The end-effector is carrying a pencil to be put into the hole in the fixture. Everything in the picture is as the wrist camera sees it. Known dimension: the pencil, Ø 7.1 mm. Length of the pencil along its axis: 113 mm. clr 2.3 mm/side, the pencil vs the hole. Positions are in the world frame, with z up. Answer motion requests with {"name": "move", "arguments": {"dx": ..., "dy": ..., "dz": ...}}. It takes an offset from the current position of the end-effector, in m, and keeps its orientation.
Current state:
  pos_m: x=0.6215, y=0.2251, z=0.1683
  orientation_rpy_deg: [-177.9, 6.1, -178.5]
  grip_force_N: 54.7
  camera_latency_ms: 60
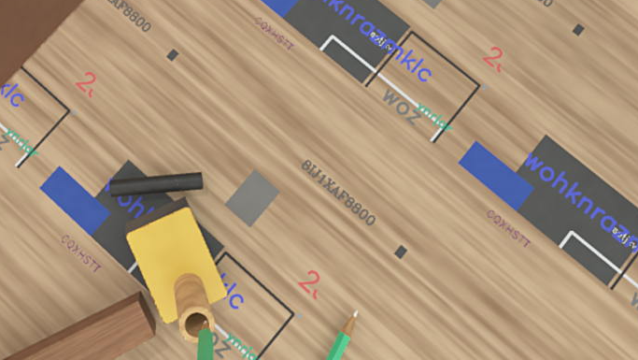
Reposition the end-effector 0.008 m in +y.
{"name": "move", "arguments": {"dx": 0.0000, "dy": 0.0080, "dz": 0.0000}}
